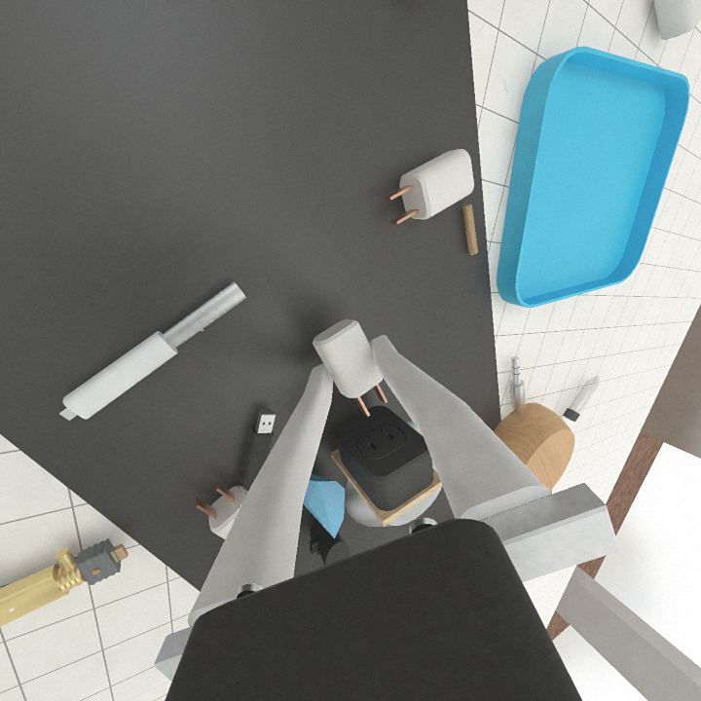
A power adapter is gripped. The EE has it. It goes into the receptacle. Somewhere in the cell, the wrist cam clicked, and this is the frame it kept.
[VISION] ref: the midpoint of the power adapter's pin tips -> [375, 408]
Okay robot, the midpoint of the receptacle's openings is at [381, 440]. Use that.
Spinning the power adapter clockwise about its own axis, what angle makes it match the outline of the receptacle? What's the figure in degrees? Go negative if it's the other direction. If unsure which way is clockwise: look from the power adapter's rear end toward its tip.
-1
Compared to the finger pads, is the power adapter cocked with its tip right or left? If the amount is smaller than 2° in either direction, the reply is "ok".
ok
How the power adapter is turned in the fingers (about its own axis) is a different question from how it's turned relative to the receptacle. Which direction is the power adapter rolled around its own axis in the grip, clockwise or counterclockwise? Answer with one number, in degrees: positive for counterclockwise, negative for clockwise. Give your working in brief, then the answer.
Across its tip, its midline runs from [365, 415] to [385, 400]
Square in the fingers, that would run from [364, 413] to [387, 402]
So it's rolled about 26° counterclockwise
Final answer: 26
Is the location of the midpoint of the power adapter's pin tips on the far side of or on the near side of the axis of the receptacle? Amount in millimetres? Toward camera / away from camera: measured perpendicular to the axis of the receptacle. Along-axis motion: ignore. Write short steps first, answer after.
Tip at [375, 408], receptacle at [381, 440]
Gap along the axis ≈ 22.4 mm
Pushed straight in, it lands at [380, 437]
Its miss has a component of 3.3 px to the far side
Scale that way ≈ 1.22 px/mm
Offset = 3.3 / 1.22 = 2.7 mm
Final answer: Far side, 2.7 mm
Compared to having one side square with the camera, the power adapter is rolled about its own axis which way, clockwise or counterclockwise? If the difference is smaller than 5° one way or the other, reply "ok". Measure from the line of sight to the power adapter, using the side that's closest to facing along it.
Counterclockwise
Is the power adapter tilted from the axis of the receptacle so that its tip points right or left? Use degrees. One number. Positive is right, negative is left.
16
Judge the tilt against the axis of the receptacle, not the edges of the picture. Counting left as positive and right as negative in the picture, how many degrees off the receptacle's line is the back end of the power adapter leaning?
16°
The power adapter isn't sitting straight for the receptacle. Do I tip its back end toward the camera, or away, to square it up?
Toward
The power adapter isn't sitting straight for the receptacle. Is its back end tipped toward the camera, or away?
Away
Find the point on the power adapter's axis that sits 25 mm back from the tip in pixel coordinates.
[355, 371]
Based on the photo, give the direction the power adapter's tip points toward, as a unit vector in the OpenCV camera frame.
[0.45, 0.84, 0.30]
